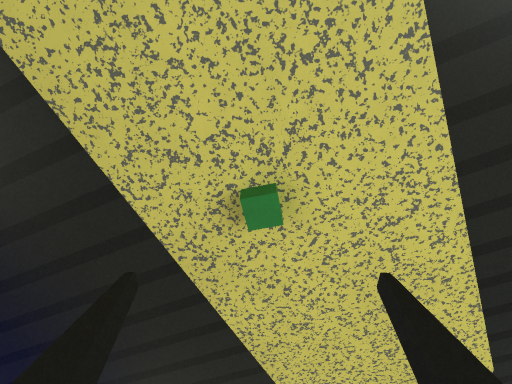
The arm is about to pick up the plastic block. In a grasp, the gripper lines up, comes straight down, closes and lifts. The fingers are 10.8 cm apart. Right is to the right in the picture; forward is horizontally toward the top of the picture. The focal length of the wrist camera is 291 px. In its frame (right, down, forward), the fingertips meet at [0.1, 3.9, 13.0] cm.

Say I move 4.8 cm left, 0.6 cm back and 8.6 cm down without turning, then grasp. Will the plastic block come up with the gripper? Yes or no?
No
